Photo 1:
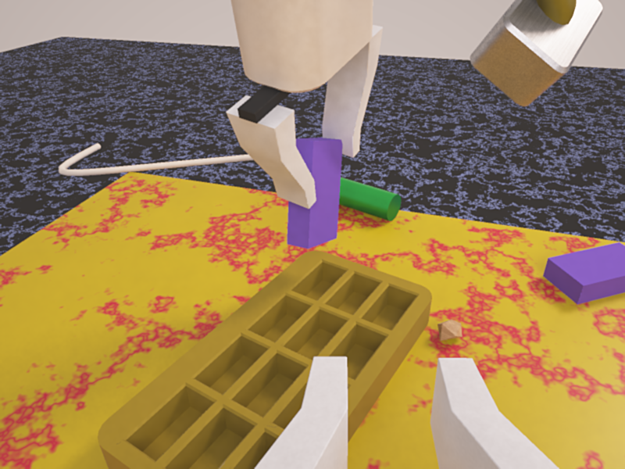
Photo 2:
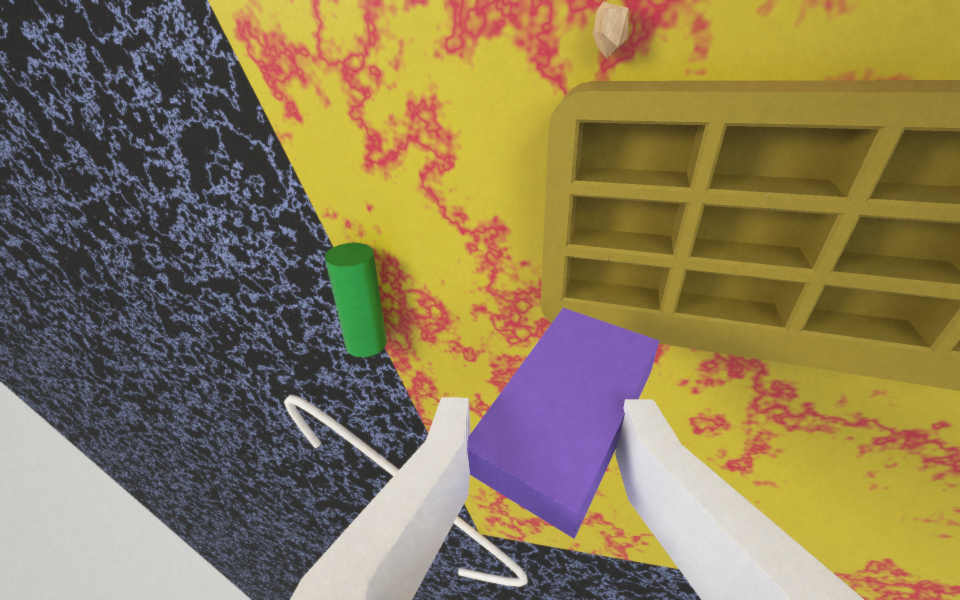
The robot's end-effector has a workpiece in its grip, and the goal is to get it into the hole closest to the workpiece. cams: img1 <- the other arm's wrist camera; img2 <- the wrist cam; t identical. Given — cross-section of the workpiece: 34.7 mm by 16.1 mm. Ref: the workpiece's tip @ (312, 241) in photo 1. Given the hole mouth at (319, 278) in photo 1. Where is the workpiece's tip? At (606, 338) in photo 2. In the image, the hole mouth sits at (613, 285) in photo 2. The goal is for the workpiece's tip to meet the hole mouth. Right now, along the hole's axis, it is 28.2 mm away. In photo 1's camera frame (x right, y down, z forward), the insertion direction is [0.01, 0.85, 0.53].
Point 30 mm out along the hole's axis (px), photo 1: (319, 241)
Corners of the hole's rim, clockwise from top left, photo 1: (290, 289), (322, 260), (347, 269), (316, 299)
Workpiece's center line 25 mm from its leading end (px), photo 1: (314, 203)
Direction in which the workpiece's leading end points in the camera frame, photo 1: [-0.05, 0.97, 0.26]
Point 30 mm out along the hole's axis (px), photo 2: (608, 330)
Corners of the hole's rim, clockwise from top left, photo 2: (567, 258), (670, 269), (659, 311), (564, 298)
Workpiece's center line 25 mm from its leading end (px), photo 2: (577, 387)
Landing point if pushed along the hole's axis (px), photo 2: (611, 295)
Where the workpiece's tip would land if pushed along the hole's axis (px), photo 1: (313, 276)
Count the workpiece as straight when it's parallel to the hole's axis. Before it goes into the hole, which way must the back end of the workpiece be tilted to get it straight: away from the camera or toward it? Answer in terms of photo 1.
The back end must be tilted 17° toward the camera.
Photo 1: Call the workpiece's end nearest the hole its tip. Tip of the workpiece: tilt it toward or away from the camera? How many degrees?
Away, 17°
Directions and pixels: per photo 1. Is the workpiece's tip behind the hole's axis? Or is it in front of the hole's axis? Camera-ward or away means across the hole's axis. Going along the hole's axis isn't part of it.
Behind
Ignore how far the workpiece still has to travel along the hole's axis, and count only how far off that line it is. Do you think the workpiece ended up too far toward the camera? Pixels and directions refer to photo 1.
No
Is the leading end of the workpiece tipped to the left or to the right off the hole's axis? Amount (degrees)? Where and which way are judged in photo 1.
Left, 4 degrees
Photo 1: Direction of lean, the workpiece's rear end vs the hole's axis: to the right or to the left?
Right
